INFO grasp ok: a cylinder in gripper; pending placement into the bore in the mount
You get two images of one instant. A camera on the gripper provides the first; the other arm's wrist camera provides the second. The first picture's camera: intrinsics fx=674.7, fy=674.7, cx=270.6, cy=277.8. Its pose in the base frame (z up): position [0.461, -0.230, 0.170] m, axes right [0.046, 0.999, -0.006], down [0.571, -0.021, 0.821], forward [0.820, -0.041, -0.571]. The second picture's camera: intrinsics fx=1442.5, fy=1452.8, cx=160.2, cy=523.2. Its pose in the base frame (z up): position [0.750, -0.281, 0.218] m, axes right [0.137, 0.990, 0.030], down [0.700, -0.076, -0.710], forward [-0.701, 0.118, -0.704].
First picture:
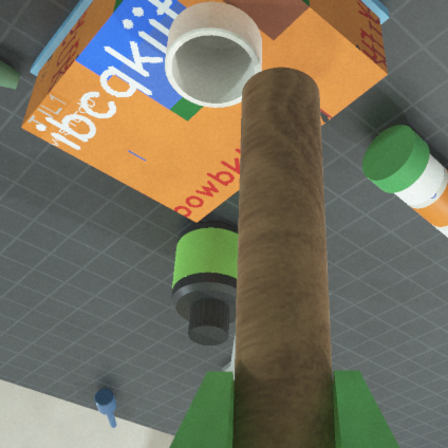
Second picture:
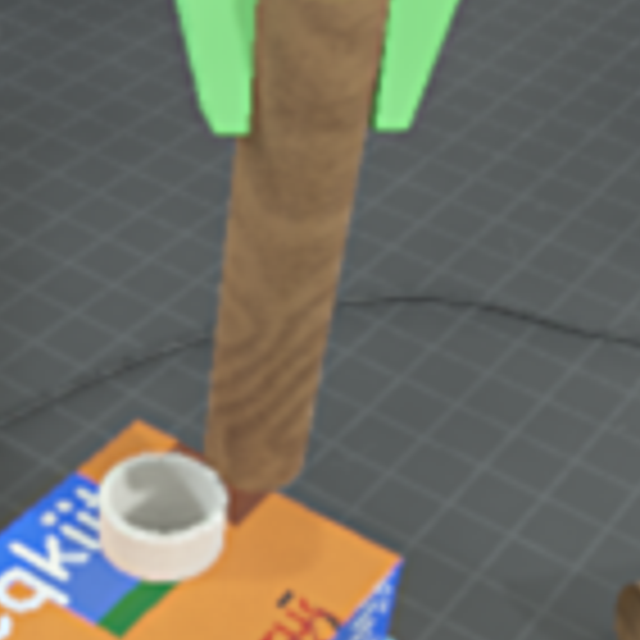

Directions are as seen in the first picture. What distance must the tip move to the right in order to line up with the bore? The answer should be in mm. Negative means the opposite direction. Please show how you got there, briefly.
Tip at (280, 96), bore at (213, 71)
Gap along the axis ≈ 9.2 mm
Pushed straight in, it lands at (280, 70)
Its miss has a component of 67.4 px to the right
Scale that way ≈ 4.21 px/mm
Offset = 67.4 / 4.21 = 16.0 mm
=> -16.0
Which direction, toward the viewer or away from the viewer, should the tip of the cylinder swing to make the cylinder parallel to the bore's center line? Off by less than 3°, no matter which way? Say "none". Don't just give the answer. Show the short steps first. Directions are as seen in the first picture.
If it were straight, the cylinder would be seen about 40° from end-on
It's seen about 47° from end-on
Its tail end leans 47 - 40 = 7° away from the viewer, so its tip points toward the viewer
=> Away
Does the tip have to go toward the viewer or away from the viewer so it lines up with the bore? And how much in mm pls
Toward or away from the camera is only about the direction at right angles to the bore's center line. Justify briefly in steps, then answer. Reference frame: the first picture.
The first picture: tip at (280, 96), bore at (213, 71)
The second picture: tip at (253, 452), bore at (162, 495)
Let g be the gap along the axis, d the offset away from the first picture's camera, and s the offset to the right in the first picture
s ≈ 16.0 mm
In the first picture it looks 3.7 mm out along the axis: 0.62 g + 0.78 d - 0.06 s = 3.7
In the second picture it looks 8.2 mm out along the axis: 0.72 g - 0.69 d + 0.04 s = 8.2
Solving: g = 9.2 mm, d = -1.3 mm
=> Away, 1.3 mm
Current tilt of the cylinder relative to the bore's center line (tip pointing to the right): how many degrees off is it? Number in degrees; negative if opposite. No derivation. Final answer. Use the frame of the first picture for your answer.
-1
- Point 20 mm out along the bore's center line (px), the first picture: (208, 129)
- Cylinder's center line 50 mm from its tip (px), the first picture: (282, 290)
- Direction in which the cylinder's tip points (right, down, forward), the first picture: [0.00, -0.88, 0.47]
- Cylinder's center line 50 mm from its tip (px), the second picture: (286, 232)
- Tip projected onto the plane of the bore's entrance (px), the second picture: (250, 490)
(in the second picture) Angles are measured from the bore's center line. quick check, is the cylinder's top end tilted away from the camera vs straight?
no
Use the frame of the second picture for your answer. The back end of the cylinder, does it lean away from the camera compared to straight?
No
